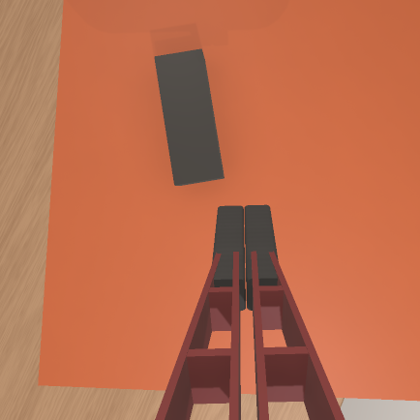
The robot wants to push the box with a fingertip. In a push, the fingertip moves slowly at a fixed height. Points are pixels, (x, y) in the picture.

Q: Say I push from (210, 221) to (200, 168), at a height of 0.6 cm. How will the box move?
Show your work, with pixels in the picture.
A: In the picture, it goes mostly up.
The center of mass is at (190, 119).
The push's line passes through the center of mass.
Pushing up, through the center of mass, slides it with almost no turn.
Answer: It slides along with almost no turn.
